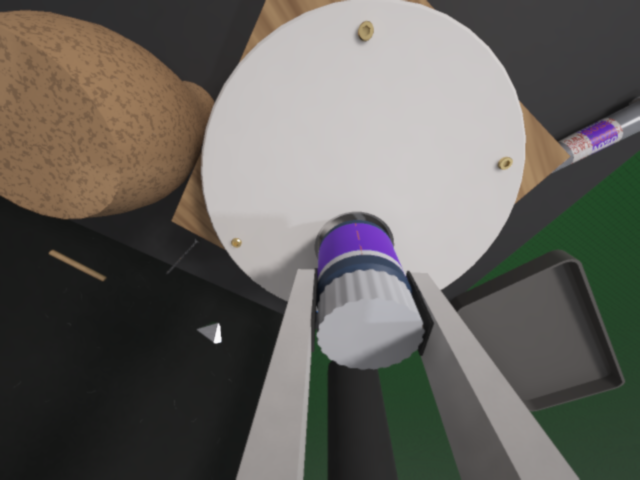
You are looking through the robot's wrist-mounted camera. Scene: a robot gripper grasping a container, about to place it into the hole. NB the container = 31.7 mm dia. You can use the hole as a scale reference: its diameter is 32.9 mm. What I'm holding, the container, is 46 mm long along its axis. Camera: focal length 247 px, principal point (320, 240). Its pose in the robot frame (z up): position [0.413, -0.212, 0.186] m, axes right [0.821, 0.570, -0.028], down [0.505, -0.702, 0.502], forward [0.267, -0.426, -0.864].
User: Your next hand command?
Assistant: It's lined up and straight, so guide it straight in.
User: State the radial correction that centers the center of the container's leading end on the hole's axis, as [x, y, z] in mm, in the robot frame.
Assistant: [0.0, 0.0, 0.0]
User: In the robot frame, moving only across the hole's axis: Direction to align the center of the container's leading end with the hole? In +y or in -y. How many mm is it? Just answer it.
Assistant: 0 mm
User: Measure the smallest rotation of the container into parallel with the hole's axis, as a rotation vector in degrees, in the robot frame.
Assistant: [0, 0, 0]
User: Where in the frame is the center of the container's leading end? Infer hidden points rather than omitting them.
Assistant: (354, 250)
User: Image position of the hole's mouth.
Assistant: (354, 247)
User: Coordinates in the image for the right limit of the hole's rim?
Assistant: (390, 241)
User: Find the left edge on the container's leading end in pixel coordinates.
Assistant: (324, 255)
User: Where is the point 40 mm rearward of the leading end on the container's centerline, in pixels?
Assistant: (366, 320)
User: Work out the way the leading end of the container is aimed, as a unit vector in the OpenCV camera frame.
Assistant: [0.03, -0.50, 0.86]
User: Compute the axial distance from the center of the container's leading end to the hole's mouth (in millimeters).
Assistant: 2 mm
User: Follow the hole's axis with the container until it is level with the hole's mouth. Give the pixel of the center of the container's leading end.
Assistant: (354, 247)
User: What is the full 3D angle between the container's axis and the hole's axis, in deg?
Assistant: 0.0°
